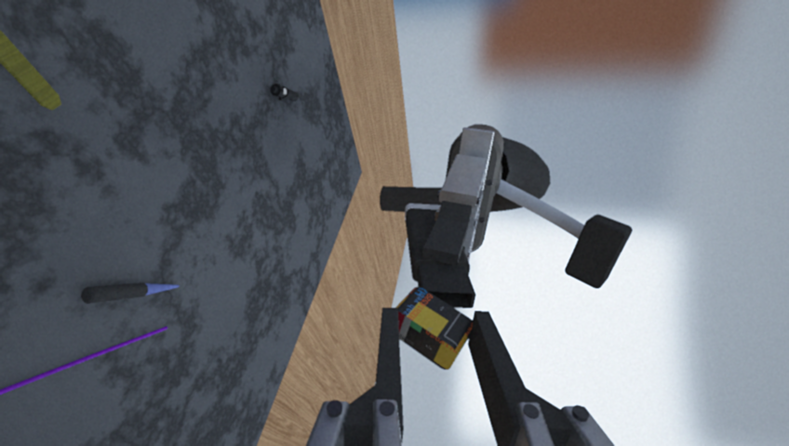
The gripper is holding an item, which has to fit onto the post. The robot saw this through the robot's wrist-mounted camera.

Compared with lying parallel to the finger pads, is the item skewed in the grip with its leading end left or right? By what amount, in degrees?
34° right
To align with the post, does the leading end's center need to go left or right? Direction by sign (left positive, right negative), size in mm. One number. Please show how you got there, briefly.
Leading end at (440, 312), post at (448, 299)
Gap along the axis ≈ 12.6 mm
Pushed straight on, it lands at (436, 295)
Its miss has a component of 10.3 px left
Scale that way ≈ 2.06 px/mm
Offset = 10.3 / 2.06 = 5.0 mm
Answer: -5.0
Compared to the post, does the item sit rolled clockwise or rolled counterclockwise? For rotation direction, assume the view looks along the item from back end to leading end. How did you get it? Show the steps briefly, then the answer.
Across its leading end, its midline runs from (411, 294) to (471, 332)
Matched to the post, that would run from (410, 298) to (473, 328)
So it's rolled about 11° clockwise
Answer: clockwise
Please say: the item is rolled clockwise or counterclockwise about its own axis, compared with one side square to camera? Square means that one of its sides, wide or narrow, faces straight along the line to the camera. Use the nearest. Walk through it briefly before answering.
Across its leading end, its midline runs from (411, 294) to (471, 332)
Square to the camera, that would run from (413, 290) to (469, 336)
So it's rolled about 10° counterclockwise
Answer: counterclockwise
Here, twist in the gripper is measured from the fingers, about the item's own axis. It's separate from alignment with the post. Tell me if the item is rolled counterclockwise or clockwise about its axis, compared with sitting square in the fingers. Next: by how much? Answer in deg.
10° clockwise
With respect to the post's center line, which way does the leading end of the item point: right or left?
right
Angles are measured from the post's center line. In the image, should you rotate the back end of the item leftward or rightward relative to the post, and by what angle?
Rightward, 33°
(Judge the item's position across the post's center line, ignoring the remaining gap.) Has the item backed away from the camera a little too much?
No
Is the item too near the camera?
Yes
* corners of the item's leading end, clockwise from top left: (415, 283), (477, 321), (466, 343), (407, 305)
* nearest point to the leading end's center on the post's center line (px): (452, 316)
